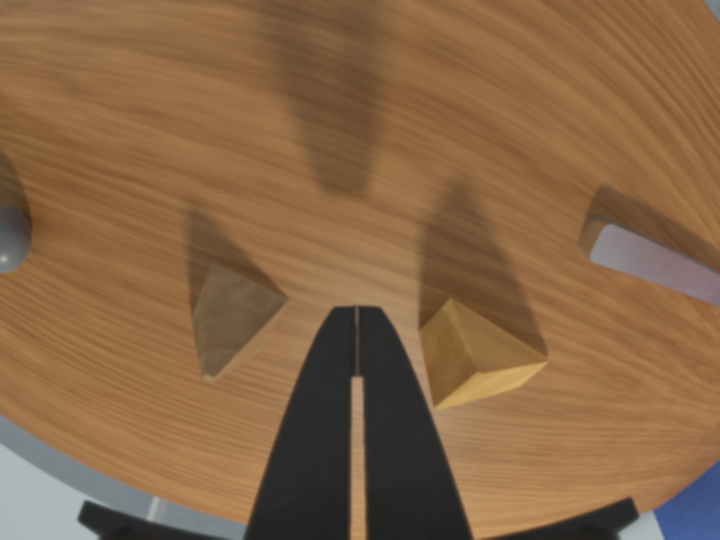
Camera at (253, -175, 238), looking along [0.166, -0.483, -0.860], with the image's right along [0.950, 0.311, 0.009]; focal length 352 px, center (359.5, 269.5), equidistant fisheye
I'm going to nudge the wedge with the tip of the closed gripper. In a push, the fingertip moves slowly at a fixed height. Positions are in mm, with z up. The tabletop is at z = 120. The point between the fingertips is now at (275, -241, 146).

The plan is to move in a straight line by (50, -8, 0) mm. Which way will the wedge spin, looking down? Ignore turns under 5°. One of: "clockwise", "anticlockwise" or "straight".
clockwise
